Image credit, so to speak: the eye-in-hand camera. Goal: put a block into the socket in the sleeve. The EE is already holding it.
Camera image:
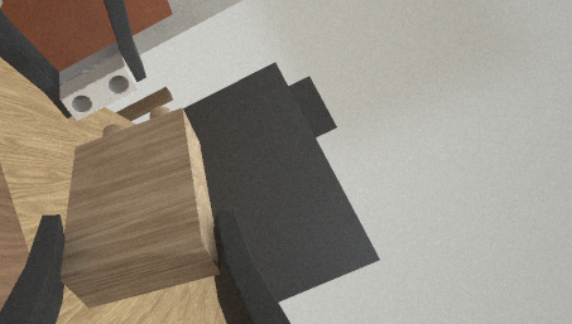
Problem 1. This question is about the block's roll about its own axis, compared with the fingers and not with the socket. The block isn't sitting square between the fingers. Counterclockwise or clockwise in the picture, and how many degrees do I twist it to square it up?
Clockwise, 24°
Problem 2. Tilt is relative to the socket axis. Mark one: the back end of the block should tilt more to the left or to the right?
right
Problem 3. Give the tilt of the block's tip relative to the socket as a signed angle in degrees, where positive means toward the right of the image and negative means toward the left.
+8°
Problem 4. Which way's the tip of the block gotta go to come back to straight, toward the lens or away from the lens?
Away
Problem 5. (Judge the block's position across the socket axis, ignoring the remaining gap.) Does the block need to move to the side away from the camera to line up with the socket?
Yes
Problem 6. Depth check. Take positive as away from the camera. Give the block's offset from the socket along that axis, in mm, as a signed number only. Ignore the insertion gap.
-9.2
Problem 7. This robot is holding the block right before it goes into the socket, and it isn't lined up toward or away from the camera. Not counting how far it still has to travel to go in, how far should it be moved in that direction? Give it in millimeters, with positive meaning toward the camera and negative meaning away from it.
-9.2 mm
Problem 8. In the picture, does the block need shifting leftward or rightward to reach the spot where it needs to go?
It needs shifting leftward.
